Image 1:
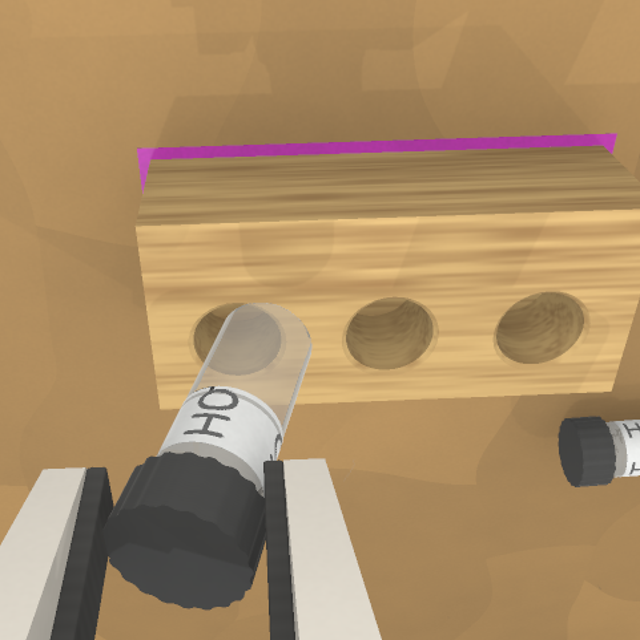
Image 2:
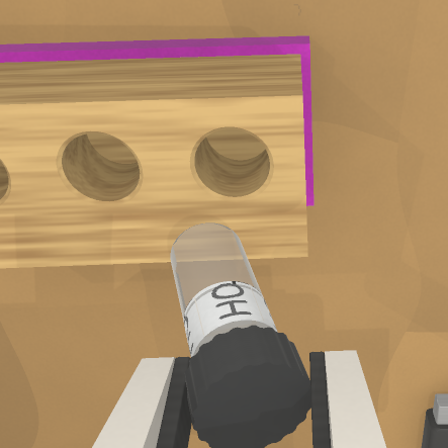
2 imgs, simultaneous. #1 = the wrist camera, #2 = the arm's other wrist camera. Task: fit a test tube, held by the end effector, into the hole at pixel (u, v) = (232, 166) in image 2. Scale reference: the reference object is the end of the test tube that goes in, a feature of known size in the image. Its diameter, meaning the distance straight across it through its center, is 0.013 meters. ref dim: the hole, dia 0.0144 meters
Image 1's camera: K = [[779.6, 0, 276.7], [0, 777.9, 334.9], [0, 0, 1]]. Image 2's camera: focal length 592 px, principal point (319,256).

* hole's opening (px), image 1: (237,343)
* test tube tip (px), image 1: (268,337)
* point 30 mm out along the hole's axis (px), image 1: (237,477)
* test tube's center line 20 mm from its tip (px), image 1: (228,432)
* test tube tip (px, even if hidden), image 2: (206,251)
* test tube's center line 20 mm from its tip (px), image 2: (226,318)
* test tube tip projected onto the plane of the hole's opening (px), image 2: (213,213)
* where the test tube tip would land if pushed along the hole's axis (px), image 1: (265,288)
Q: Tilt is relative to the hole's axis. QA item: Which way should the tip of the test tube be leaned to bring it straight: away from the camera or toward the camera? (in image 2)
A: The tip should be leaned 5° toward the camera.
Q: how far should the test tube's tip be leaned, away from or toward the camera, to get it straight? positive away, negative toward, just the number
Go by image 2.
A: -5°
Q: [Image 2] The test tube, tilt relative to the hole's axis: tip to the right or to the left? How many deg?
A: 15° left
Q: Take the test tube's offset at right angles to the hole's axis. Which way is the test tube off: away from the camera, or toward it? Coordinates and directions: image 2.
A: away
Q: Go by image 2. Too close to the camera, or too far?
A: Too far.
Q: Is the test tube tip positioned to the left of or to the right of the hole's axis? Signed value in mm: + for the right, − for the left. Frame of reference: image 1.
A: +4.7
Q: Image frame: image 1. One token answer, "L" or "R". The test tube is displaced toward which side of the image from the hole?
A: R
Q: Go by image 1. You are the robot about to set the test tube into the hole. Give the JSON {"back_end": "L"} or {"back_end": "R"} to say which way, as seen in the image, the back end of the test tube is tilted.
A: {"back_end": "L"}
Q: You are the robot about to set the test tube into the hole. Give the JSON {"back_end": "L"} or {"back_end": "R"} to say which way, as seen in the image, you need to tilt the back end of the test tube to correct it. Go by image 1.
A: {"back_end": "R"}
